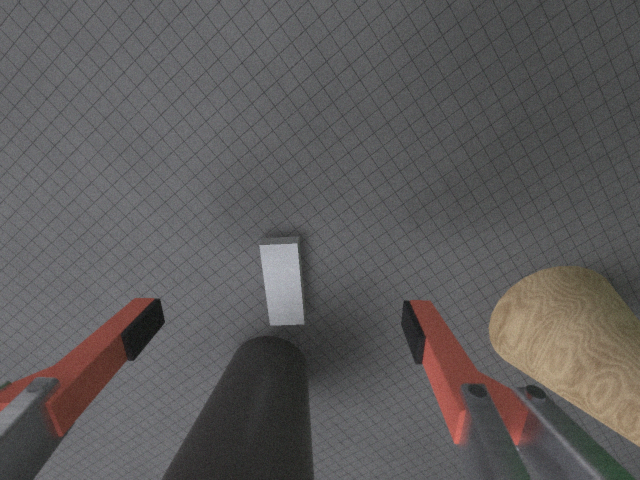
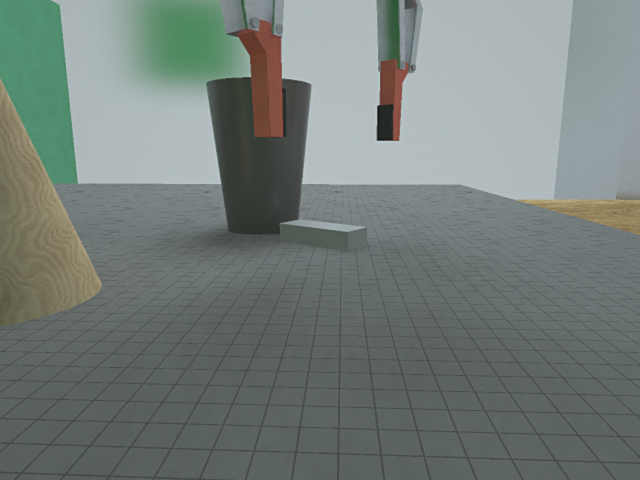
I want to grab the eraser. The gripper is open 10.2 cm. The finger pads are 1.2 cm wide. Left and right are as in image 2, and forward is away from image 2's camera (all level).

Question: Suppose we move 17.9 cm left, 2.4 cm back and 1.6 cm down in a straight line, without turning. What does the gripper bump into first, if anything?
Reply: The cup
